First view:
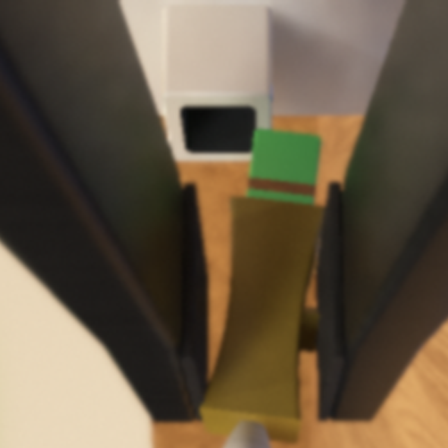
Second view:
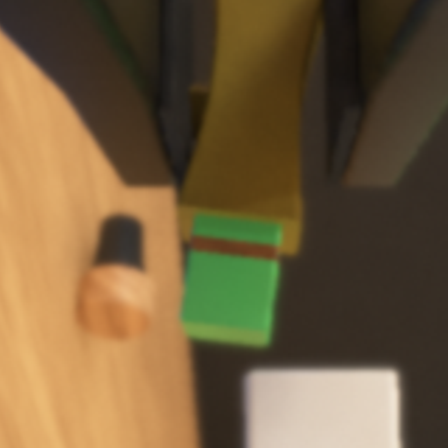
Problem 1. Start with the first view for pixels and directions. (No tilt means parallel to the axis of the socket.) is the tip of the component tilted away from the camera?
no
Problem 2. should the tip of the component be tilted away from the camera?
yes
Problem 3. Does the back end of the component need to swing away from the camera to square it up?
No
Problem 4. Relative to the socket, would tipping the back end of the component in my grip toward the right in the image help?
Yes
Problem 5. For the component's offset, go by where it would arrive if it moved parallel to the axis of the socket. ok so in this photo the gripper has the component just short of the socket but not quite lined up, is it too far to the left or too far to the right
too far to the right
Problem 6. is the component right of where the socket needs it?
yes
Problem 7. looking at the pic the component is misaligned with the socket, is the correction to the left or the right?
to the left
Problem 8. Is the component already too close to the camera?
Yes
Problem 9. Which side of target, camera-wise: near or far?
Near.
